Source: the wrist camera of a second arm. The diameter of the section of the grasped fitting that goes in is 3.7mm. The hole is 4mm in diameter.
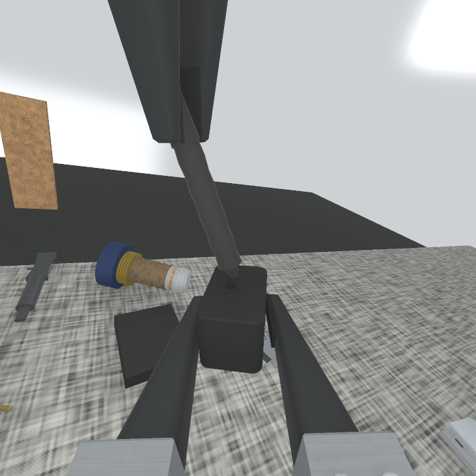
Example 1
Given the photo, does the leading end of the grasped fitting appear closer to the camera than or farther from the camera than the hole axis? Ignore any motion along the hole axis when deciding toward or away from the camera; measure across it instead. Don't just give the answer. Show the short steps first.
Tip at (234, 276), hole at (230, 285)
Gap along the axis ≈ 1.6 mm
Pushed straight in, it lands at (234, 280)
Its miss has a component of 5.3 px farther from the camera
Scale that way ≈ 1.72 px/mm
Offset = 5.3 / 1.72 = 3.1 mm
So: farther
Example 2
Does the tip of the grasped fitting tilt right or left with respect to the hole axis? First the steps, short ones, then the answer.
Tip at (234, 276)
30 mm back along its center line: (203, 190)
If it were straight, that would be at (234, 186)
The difference has a component of 32.2 px left
At about 3.46 px/mm, that's 32.2 / 3.46 = 9.3 mm
Its rear end leans asin(9.3 / 30) = 18° that way, so its tip points right
So: right
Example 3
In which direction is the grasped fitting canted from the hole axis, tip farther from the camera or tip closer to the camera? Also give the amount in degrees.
closer, 5°
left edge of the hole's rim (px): (224, 285)
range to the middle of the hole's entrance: 7.9 cm
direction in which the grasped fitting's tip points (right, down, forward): [0.31, 0.90, 0.31]
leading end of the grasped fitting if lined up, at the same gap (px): (230, 281)
